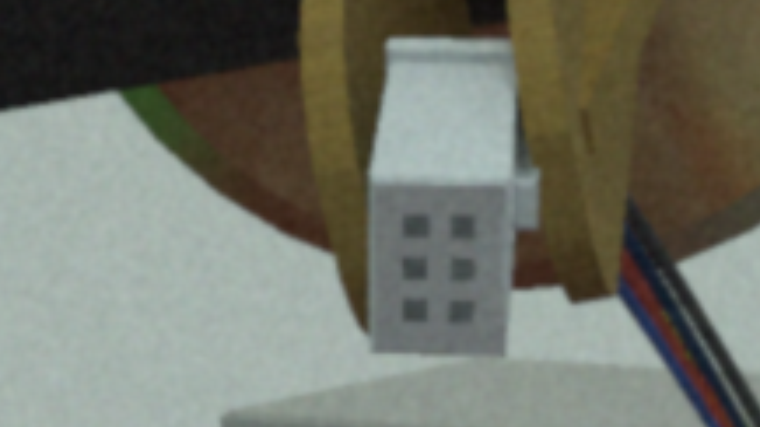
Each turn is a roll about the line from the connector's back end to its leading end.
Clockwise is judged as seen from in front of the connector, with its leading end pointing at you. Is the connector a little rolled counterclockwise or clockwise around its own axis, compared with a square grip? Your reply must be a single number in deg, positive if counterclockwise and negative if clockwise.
-12
